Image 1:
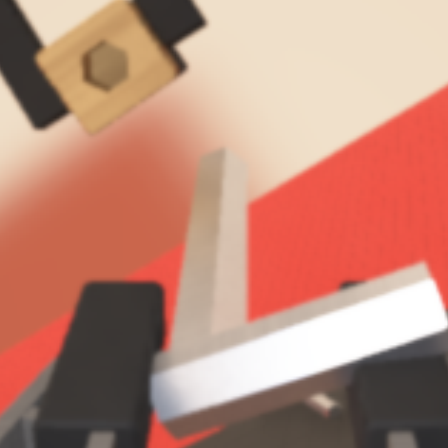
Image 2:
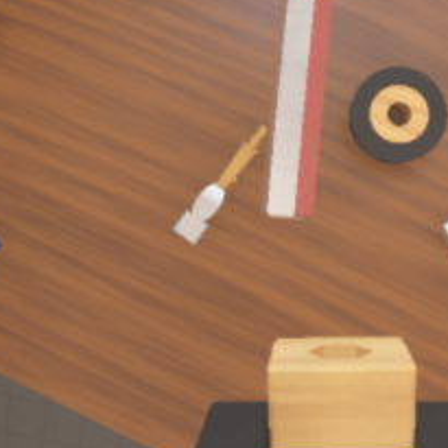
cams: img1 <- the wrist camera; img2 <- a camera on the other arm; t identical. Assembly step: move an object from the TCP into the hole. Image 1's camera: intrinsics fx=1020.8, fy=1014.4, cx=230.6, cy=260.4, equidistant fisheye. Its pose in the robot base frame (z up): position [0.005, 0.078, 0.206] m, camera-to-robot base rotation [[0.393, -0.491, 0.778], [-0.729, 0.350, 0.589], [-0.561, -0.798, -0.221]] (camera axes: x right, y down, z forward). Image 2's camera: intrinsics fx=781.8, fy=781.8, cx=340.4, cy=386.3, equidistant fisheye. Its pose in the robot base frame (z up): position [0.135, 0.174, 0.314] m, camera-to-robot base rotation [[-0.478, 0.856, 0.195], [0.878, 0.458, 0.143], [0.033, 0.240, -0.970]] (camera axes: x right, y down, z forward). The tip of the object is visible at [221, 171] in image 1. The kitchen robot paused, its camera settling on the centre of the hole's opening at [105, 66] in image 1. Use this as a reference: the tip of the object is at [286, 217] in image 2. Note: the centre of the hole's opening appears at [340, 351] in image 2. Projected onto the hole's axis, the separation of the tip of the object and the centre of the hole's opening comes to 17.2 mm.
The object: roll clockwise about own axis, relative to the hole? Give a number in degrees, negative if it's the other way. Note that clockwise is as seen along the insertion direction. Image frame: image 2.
13
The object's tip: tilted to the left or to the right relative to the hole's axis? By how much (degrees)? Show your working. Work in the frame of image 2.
Tip at [286, 217]
30 mm back along its center line: [302, 46]
If it were straight, that would be at [285, 41]
The difference has a component of 16.9 px to the right
At about 5.93 px/mm, that's 16.9 / 5.93 = 2.8 mm
Its tail end leans asin(2.8 / 30) = 5° that way, so its tip points to the left
Answer: 5° left
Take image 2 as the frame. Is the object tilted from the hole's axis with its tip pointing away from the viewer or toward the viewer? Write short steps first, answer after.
If it were straight, the object would be seen about 86° from end-on
It's seen about 94° from end-on
Its tail end leans 94 - 86 = 8° away from the viewer, so its tip points toward the viewer
Answer: Toward
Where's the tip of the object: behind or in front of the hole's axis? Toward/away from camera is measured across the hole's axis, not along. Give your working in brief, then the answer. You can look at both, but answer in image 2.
Tip at [286, 217], hole at [340, 351]
Gap along the axis ≈ 17.2 mm
Pushed straight in, it lands at [288, 316]
Its miss has a component of 35.1 px away from the viewer
Scale that way ≈ 1.36 px/mm
Offset = 35.1 / 1.36 = 25.8 mm
Answer: Behind
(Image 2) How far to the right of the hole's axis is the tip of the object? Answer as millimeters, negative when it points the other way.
-8.0
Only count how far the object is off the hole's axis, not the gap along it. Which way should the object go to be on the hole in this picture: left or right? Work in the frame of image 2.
right
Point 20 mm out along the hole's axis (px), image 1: [88, 71]
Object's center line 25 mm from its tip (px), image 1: [217, 225]
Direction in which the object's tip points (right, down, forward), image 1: [0.02, -0.39, 0.92]
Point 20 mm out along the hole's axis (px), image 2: [339, 208]
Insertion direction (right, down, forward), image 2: [0.00, 0.96, 0.28]
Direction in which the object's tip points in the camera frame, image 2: [-0.09, 0.99, 0.14]
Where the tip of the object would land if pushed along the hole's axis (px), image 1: [224, 158]
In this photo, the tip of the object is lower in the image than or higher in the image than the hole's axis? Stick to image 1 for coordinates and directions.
Lower
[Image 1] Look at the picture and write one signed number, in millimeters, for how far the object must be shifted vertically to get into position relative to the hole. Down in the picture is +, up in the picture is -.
-16.8 mm
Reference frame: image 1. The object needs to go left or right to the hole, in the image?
Left
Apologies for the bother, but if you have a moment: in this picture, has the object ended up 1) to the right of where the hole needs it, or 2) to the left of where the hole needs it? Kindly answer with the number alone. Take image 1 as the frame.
1
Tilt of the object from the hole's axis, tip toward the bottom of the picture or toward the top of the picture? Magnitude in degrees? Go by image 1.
10° up
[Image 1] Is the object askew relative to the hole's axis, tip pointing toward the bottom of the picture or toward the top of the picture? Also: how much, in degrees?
10° up
